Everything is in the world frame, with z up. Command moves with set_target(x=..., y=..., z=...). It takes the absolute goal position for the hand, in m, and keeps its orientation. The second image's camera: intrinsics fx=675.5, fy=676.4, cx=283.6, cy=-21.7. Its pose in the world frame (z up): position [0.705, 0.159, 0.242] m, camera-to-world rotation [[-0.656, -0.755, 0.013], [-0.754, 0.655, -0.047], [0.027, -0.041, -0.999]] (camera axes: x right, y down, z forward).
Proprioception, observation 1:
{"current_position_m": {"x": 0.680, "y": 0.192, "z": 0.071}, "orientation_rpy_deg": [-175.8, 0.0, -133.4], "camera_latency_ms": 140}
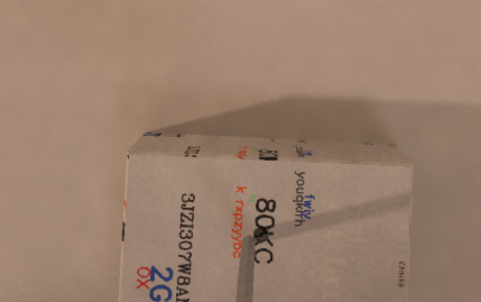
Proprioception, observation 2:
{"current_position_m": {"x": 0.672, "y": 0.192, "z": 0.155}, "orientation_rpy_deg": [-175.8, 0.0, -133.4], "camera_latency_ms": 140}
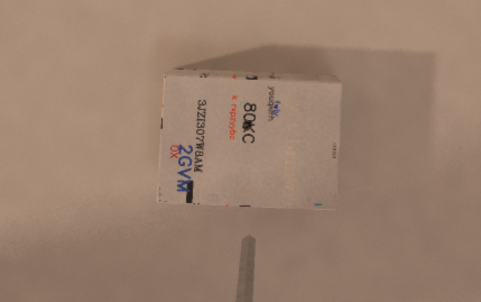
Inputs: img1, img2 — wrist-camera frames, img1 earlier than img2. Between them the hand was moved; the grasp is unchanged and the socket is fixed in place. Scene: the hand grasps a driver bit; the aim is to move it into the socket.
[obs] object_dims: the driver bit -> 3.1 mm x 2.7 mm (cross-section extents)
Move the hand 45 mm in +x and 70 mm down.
set_target(x=0.717, y=0.192, z=0.085)
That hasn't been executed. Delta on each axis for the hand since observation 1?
{"x": -0.008, "y": 0.000, "z": 0.084}
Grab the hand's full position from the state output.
{"x": 0.672, "y": 0.192, "z": 0.155}
